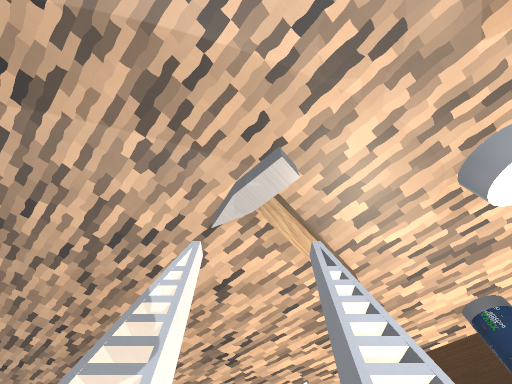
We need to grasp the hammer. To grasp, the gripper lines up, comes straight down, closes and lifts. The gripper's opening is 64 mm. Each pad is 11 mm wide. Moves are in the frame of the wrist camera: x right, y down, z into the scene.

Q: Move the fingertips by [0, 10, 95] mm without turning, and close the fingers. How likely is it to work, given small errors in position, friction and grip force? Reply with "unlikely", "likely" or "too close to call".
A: unlikely

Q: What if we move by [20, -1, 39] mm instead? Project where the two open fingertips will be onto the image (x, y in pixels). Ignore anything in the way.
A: [240, 233] and [324, 233]

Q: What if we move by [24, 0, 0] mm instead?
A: [242, 248] and [351, 248]
